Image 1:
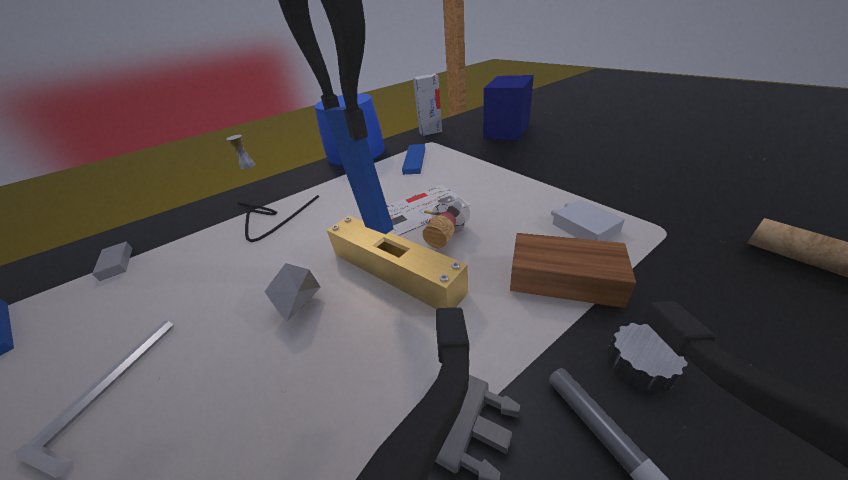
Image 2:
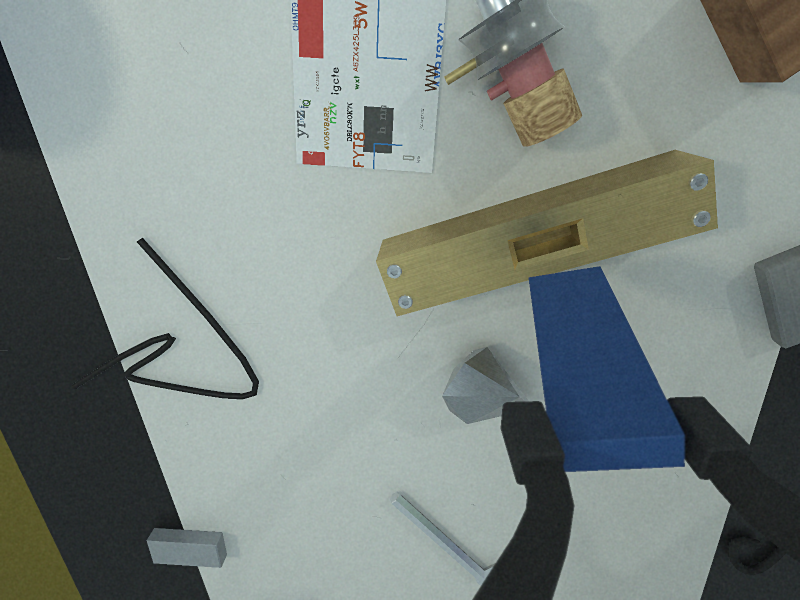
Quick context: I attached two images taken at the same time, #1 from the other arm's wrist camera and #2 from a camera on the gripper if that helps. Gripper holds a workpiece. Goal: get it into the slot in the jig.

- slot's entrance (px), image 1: (390,247)
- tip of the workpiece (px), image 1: (379,228)
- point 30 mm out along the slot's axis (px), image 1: (383,212)
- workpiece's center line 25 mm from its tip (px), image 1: (368,194)
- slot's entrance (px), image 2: (548,245)
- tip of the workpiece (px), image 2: (564,281)
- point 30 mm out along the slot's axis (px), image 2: (570,276)
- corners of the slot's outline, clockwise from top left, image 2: (513,243), (578,225), (582,246), (518,264)
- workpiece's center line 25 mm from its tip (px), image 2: (575,318)
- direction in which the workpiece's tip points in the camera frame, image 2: [0.18, -0.45, 0.88]
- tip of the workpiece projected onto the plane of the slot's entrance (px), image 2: (550,260)
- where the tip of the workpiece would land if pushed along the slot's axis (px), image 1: (384,251)

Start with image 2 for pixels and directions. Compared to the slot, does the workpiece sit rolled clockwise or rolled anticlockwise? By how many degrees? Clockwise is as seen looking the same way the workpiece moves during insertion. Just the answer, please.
clockwise, 4 degrees

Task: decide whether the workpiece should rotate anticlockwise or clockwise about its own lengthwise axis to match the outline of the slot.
anticlockwise

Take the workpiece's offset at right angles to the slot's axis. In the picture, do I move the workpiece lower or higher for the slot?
Move it higher in the picture.

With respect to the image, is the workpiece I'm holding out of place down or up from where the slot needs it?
down

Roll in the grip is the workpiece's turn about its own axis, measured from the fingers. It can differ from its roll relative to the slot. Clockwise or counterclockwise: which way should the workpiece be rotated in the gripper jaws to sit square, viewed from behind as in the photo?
Clockwise

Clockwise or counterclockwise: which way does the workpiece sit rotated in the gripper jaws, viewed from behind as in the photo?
Counterclockwise

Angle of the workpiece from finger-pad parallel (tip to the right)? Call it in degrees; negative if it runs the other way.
+11

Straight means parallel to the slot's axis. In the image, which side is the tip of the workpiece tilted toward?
Right

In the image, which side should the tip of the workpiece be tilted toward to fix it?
Left

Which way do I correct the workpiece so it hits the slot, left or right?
left

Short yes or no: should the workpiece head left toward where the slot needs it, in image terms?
Yes

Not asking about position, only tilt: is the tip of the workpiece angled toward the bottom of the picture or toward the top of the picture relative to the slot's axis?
up

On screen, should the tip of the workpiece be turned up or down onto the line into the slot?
down
